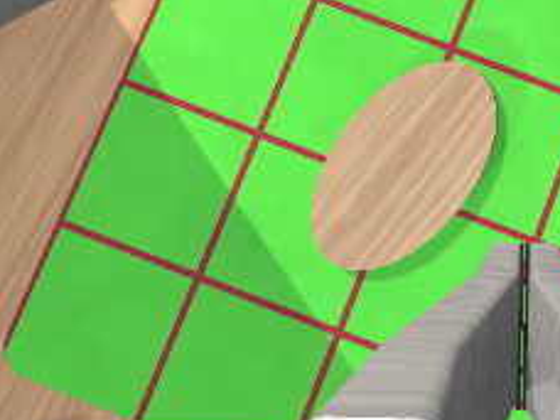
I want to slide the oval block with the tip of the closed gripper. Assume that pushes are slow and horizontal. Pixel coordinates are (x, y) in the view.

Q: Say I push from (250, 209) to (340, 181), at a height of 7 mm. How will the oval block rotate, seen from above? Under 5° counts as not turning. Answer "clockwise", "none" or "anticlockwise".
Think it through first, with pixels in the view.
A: In the view, it goes mostly right.
The center of mass is at (407, 162).
The push's line passes through the center of mass.
Pushing right, through the center of mass, slides it with almost no turn.
Answer: none
